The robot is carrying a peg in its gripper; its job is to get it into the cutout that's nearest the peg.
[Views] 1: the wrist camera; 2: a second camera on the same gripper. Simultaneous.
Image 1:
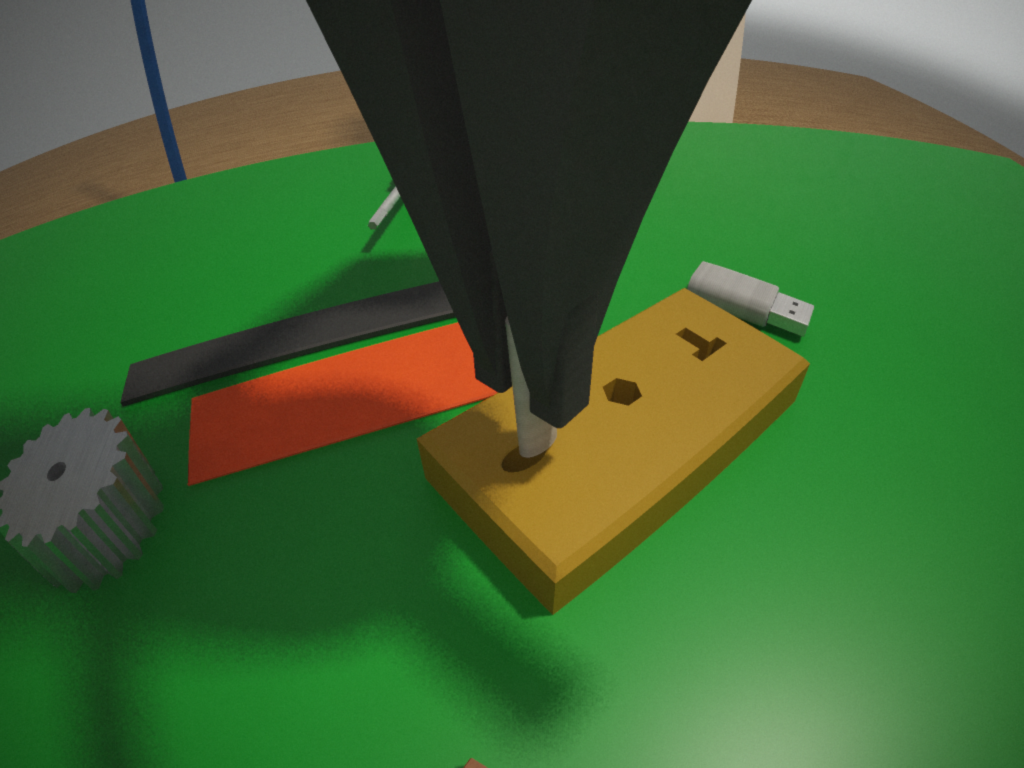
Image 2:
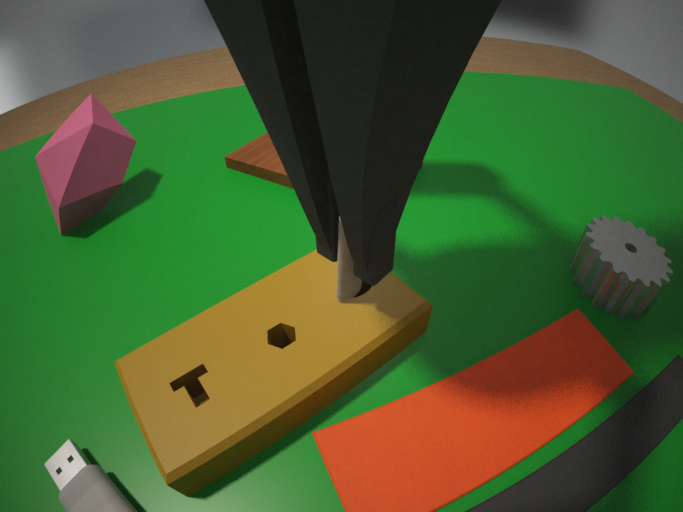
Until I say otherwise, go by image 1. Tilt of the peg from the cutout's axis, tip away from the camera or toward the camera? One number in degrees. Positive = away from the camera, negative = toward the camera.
-3.5
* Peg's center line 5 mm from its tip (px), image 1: [537, 422]
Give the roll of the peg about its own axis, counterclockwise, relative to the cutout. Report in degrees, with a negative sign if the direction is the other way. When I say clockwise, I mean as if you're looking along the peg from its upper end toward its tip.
9.0
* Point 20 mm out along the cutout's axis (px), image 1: [522, 373]
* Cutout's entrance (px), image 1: [523, 455]
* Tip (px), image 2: [349, 290]
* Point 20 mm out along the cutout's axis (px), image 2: [358, 232]
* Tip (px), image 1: [538, 441]
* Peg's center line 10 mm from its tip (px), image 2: [350, 265]
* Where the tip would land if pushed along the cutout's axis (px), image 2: [349, 293]
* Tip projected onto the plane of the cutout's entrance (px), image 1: [538, 446]
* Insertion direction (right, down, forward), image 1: [0.02, 0.73, 0.68]
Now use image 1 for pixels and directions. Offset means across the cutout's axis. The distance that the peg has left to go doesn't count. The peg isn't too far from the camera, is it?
Yes, it is.
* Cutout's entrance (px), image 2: [358, 287]
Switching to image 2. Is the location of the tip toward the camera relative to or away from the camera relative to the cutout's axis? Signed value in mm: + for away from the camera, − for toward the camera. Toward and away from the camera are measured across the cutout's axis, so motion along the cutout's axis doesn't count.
-2.2
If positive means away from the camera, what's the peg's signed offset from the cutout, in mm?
-2.2 mm
